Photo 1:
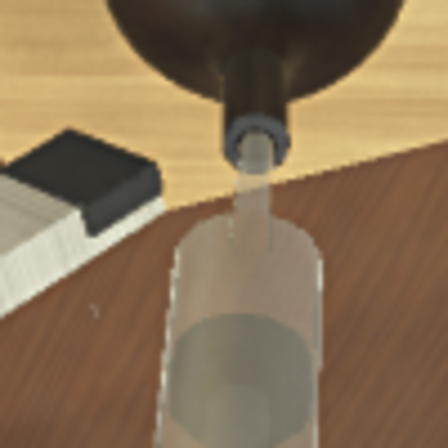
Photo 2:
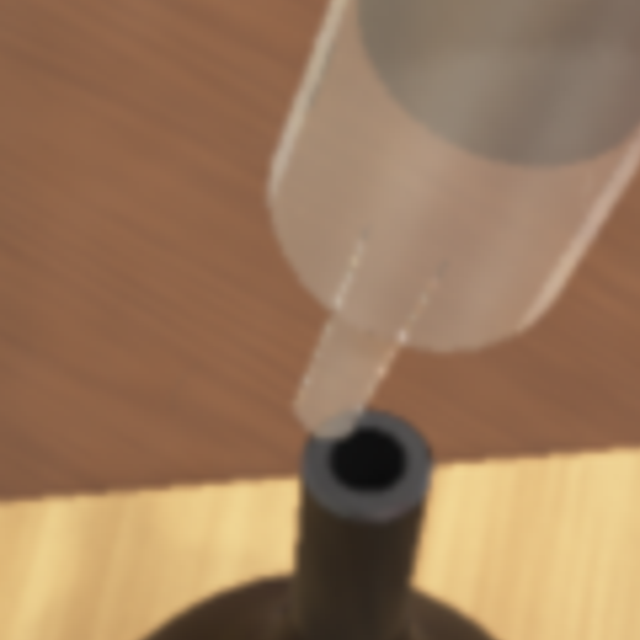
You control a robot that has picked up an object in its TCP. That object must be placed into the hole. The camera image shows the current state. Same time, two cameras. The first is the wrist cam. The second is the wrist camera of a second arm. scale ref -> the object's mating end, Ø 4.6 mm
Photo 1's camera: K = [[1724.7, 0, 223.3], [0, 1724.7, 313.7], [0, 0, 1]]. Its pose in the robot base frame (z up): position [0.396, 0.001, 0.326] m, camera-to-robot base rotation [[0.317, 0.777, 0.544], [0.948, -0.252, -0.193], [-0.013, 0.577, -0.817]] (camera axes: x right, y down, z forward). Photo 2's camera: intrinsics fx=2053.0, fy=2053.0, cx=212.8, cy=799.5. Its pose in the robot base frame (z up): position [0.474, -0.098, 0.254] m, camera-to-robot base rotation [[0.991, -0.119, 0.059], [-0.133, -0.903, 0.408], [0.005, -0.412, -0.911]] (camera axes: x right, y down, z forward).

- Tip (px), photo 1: (256, 143)
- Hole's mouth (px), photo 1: (255, 146)
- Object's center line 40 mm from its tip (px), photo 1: (238, 409)
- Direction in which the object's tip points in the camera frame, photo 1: [0.06, -0.73, 0.68]
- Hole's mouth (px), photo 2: (368, 460)
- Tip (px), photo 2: (325, 410)
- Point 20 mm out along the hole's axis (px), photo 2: (396, 244)
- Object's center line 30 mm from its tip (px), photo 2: (486, 82)
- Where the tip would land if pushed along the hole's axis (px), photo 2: (321, 451)
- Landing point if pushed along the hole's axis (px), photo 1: (256, 124)
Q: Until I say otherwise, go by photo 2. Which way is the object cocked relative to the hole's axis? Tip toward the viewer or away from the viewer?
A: Away
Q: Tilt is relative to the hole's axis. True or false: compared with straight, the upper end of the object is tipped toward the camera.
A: True
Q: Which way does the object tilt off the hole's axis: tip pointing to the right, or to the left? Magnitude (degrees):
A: Left, 12 deg
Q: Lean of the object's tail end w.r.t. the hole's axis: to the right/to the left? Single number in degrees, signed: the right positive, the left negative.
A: 12
